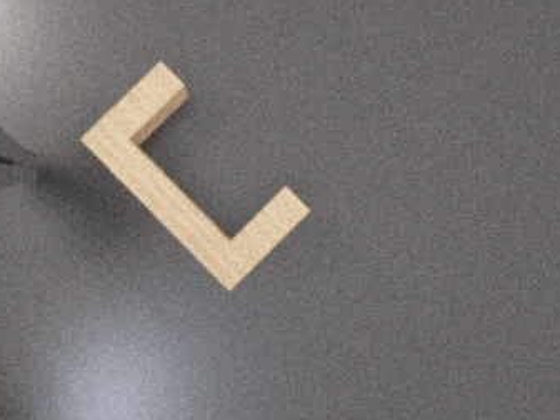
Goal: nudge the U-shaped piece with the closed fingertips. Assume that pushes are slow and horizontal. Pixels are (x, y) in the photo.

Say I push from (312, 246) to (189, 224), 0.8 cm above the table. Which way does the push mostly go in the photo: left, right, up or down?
left

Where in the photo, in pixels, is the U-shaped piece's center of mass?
(186, 187)

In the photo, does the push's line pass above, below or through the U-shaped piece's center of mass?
Below it

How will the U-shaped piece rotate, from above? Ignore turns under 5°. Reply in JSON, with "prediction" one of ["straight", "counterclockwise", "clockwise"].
{"prediction": "clockwise"}
